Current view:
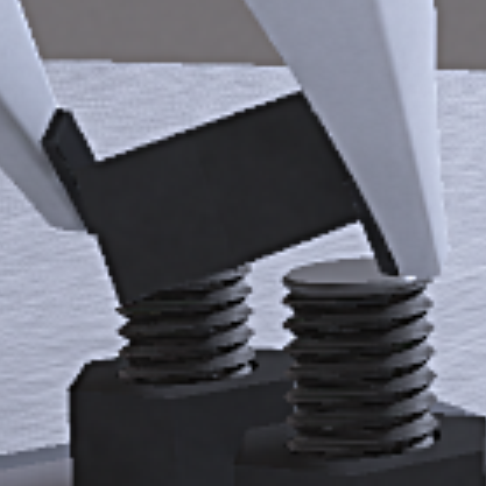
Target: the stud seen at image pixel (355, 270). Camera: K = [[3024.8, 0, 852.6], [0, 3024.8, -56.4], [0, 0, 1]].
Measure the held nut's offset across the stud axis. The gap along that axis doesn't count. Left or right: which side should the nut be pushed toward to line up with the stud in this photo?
right
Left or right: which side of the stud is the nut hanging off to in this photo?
left
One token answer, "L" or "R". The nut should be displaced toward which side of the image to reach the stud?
R
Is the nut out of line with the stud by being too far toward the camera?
Yes
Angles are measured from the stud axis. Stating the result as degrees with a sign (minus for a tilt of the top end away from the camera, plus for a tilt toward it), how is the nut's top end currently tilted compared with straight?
-7°
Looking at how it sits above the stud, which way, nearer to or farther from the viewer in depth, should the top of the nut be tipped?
Toward the viewer
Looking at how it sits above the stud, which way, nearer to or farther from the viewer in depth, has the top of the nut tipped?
Away from the viewer
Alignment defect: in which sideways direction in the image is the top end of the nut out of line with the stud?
Left
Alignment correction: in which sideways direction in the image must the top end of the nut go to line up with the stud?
Right
